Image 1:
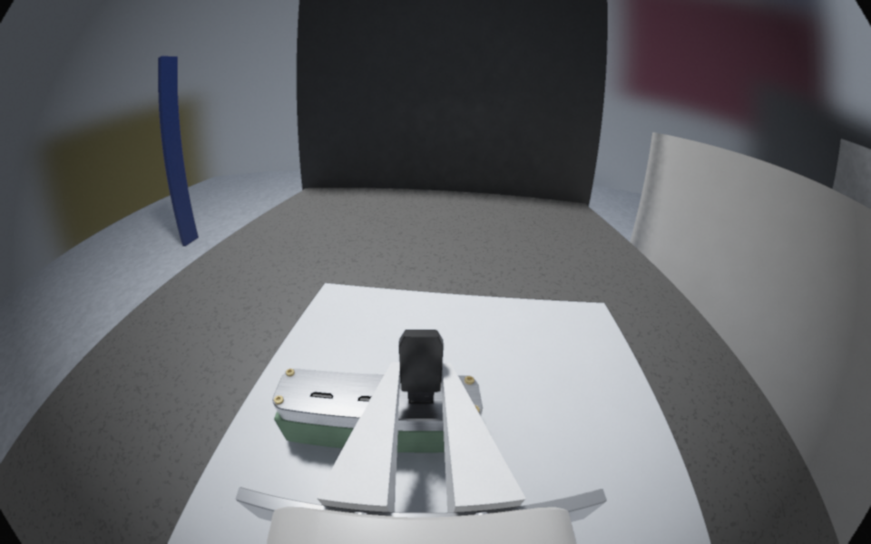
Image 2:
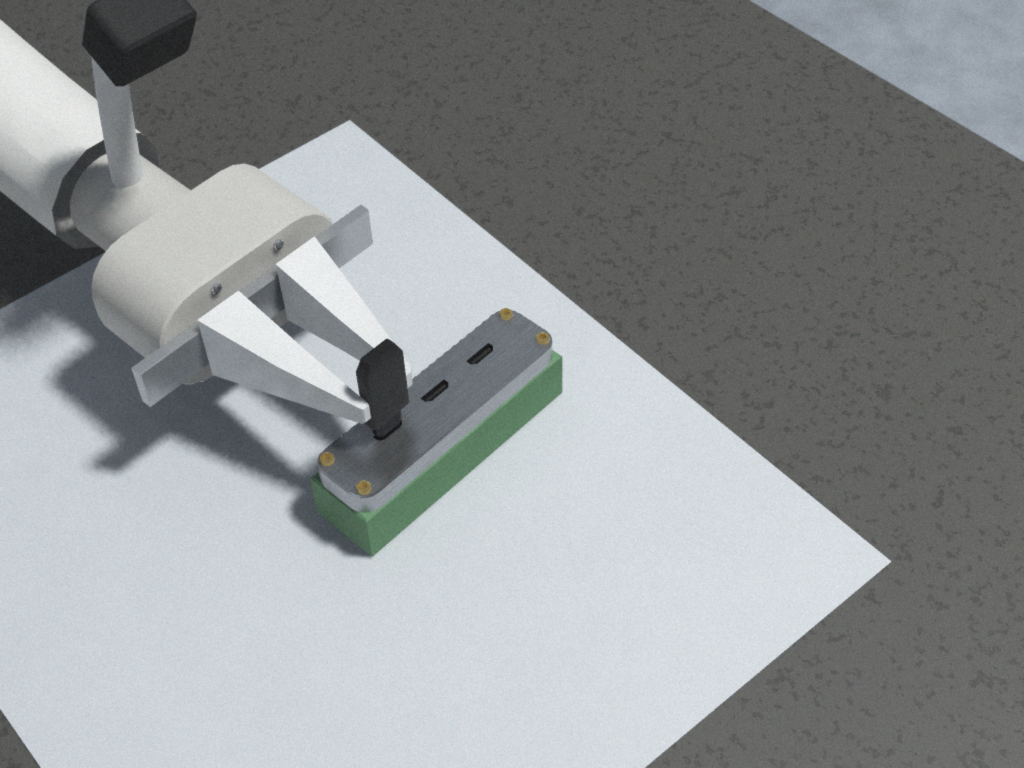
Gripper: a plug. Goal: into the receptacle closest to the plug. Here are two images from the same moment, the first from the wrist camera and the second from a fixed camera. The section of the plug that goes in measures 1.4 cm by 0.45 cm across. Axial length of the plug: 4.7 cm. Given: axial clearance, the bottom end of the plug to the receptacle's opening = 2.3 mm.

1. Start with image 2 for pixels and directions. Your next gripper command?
It's lined up and straight, so guide it straight in.
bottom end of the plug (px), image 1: (420, 397)
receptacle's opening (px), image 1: (421, 400)
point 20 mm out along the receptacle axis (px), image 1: (421, 376)
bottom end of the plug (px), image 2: (388, 426)
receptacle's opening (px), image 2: (389, 429)
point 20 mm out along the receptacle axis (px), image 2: (384, 399)
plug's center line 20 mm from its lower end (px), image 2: (384, 395)
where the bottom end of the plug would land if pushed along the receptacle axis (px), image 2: (389, 429)
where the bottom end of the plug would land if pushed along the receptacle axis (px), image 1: (420, 400)
